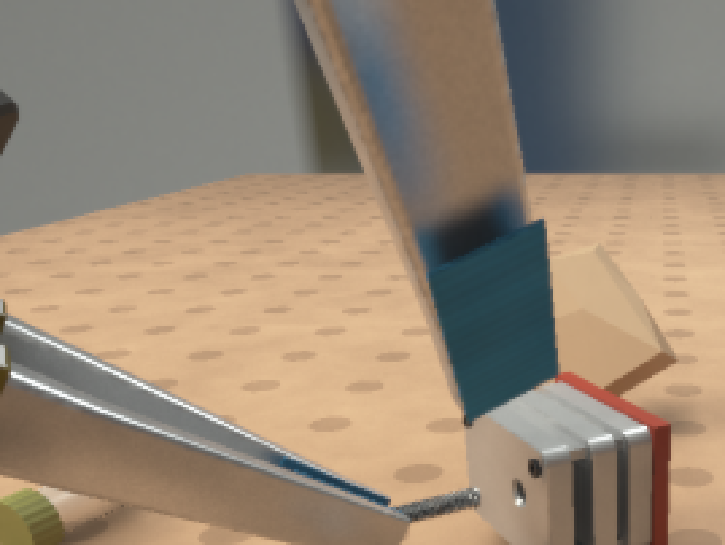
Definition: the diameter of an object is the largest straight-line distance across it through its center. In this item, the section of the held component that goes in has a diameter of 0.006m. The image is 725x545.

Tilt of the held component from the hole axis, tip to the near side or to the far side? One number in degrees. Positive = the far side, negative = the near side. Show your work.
If it were straight, the held component would be seen about 70° from end-on
It's seen about 70° from end-on
Its rear end leans 70 - 70 = 0°
Answer: 0
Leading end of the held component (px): (477, 496)
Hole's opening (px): (518, 493)
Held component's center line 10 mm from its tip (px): (443, 504)
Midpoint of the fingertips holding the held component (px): (384, 530)
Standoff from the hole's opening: 11.5 mm
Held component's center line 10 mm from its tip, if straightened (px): (443, 504)
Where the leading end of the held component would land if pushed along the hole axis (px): (514, 487)
